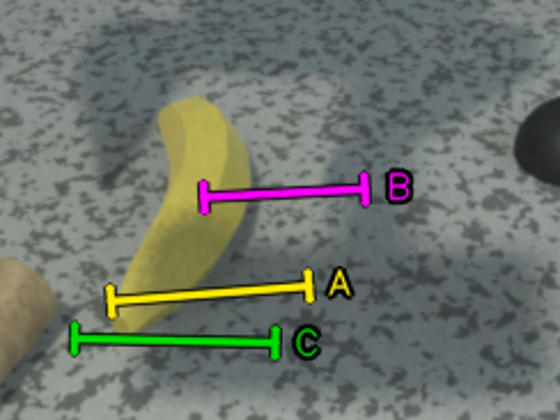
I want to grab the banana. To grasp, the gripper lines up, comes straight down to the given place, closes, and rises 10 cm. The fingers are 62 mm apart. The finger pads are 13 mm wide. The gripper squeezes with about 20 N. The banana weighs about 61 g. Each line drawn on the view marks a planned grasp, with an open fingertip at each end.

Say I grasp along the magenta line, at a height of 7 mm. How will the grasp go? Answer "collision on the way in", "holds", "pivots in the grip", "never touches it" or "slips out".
collision on the way in
